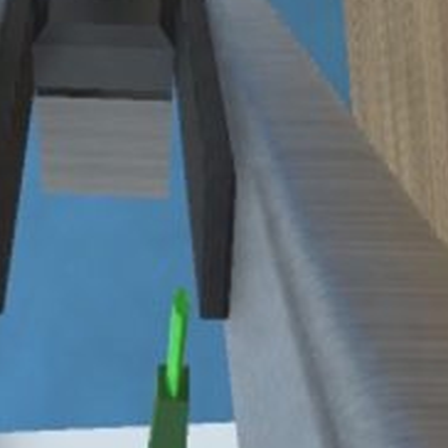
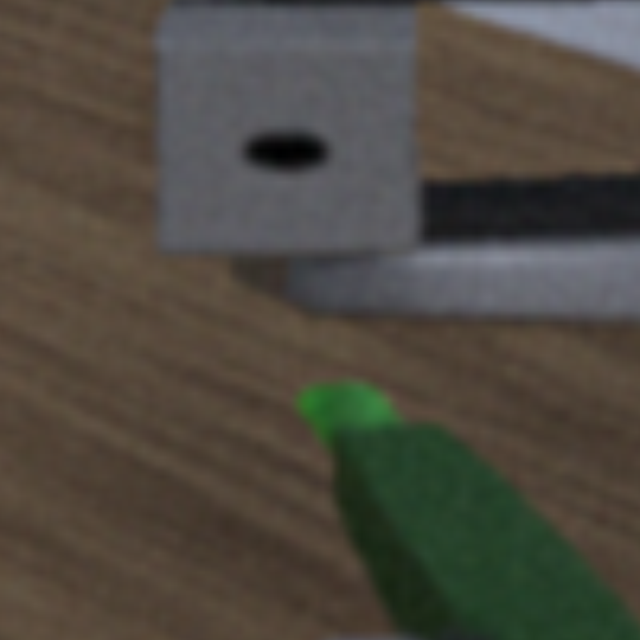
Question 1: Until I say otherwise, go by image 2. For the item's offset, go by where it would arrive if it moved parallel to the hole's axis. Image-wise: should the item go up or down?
Up
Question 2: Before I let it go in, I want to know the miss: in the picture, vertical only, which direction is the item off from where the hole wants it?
Down
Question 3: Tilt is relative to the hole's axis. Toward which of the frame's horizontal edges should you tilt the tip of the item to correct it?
Toward the top edge
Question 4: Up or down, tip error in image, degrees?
Down 2°
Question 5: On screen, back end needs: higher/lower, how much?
Lower, 2°
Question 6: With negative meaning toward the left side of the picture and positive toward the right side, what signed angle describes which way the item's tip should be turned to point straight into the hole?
+10°
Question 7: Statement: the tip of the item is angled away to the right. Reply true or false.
false
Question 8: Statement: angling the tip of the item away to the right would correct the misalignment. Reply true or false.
true
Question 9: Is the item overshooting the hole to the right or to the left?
right
